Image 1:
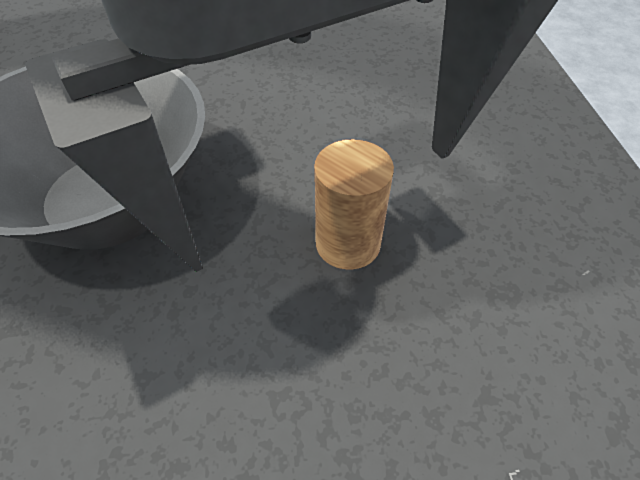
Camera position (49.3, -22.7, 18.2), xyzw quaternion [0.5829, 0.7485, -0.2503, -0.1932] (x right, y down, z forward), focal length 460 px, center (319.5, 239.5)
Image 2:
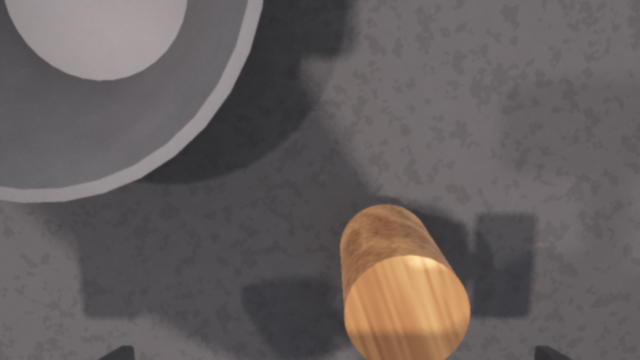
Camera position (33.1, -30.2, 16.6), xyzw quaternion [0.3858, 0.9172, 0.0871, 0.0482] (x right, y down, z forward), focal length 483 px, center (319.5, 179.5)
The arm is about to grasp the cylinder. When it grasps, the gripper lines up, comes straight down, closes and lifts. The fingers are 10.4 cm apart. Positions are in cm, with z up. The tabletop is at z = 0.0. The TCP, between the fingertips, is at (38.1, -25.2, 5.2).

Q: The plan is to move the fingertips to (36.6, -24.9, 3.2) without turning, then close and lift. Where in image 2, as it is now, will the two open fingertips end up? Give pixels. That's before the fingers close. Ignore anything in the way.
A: (200, 297) and (552, 296)

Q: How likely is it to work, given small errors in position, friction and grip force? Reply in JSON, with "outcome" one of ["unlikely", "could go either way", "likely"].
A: {"outcome": "likely"}

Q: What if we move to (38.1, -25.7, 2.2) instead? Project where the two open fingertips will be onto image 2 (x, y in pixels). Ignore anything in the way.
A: (159, 297) and (486, 296)
